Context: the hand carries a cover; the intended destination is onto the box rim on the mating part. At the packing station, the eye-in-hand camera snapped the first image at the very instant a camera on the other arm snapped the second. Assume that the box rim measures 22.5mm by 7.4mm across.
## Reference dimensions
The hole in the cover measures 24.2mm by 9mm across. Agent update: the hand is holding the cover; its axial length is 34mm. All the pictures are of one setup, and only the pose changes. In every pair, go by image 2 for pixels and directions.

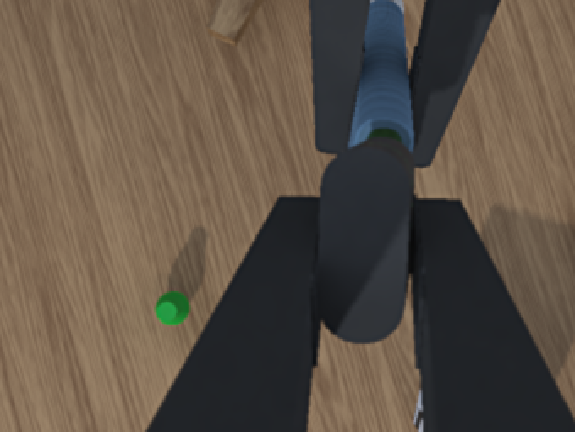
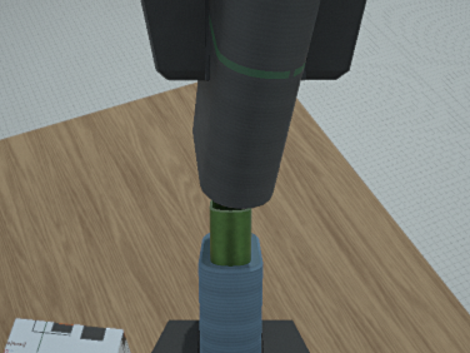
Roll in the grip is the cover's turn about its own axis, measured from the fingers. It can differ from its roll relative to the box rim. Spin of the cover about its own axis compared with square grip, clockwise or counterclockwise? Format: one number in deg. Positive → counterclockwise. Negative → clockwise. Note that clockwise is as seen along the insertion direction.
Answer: -1.0
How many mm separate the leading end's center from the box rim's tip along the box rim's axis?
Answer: 7.3 mm

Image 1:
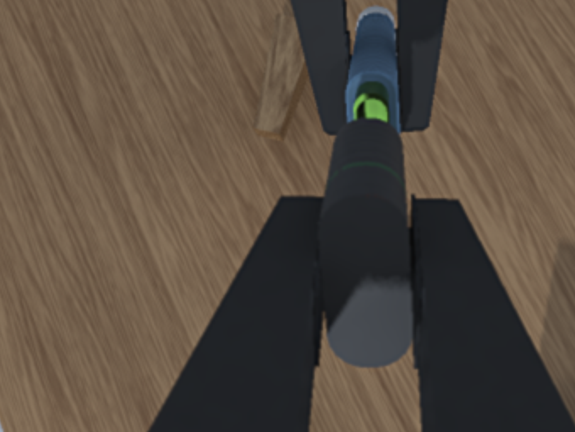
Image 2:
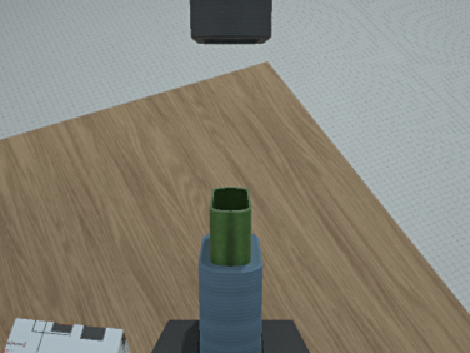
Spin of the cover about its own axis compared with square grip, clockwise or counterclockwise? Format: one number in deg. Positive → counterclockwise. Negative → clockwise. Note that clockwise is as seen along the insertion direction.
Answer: 4.0
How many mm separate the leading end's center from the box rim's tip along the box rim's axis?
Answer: 26.3 mm

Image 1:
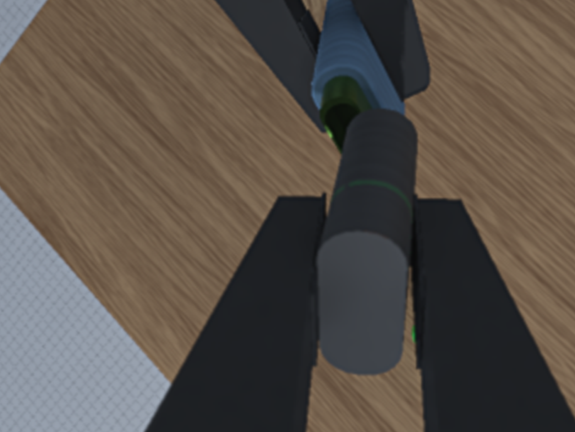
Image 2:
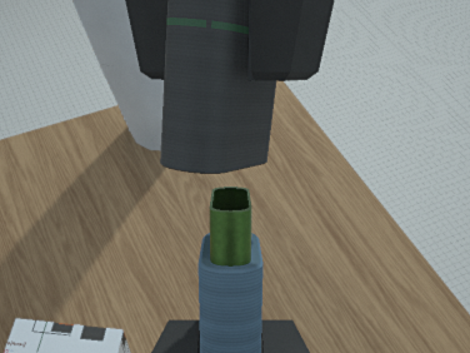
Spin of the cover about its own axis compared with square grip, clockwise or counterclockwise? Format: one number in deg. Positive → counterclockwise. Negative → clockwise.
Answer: 0.1
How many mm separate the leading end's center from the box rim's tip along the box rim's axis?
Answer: 5.8 mm
